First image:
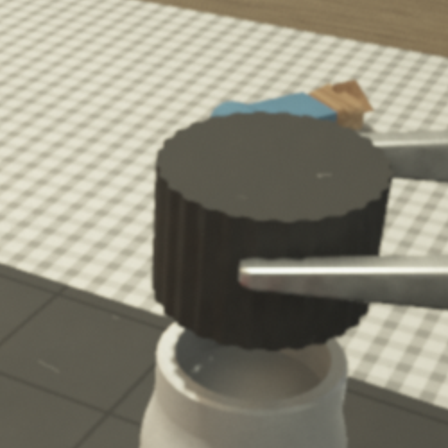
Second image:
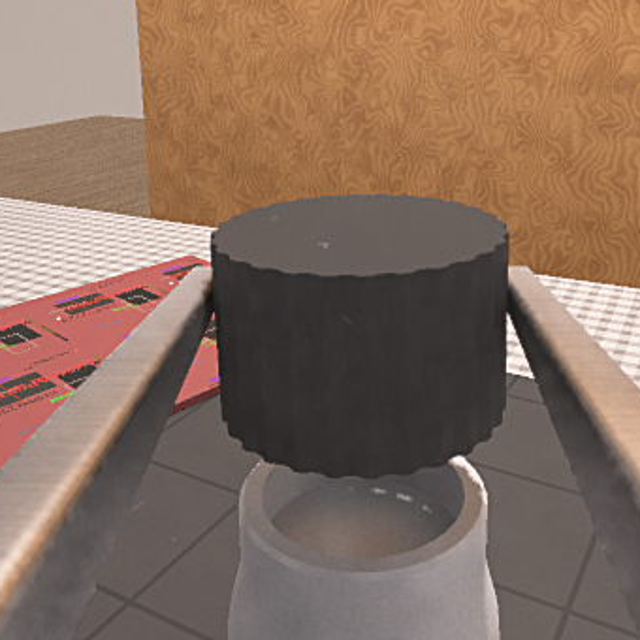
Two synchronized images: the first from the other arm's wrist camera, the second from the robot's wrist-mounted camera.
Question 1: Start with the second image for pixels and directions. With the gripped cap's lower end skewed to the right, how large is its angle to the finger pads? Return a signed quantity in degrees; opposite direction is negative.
+1
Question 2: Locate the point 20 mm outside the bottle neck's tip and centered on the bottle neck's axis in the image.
(362, 386)
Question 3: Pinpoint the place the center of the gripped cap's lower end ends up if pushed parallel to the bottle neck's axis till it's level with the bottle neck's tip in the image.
(363, 488)
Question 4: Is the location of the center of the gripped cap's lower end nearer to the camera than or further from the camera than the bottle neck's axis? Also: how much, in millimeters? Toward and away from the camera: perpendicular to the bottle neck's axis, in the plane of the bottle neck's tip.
0 mm
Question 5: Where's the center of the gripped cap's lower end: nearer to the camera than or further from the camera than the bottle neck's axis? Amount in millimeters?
0 mm
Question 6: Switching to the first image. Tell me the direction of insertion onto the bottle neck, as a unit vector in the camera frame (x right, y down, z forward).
[0.00, 0.79, 0.62]
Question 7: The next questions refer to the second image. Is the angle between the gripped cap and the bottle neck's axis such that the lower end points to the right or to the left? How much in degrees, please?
right, 1 deg
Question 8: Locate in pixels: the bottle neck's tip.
(363, 488)
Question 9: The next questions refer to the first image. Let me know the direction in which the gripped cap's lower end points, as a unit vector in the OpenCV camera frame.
[0.01, 0.78, 0.63]
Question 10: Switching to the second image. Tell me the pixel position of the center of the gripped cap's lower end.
(363, 397)
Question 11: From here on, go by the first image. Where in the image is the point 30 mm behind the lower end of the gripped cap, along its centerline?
(272, 165)
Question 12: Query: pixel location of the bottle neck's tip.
(252, 353)
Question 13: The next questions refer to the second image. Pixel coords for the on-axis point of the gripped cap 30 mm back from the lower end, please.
(359, 231)
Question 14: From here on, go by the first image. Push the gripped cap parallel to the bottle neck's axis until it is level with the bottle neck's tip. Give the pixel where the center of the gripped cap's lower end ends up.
(253, 353)
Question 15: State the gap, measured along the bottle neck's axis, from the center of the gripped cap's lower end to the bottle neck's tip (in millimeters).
18 mm
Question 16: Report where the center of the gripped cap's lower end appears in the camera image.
(260, 287)
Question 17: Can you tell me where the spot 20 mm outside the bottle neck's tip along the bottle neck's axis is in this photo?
(260, 280)
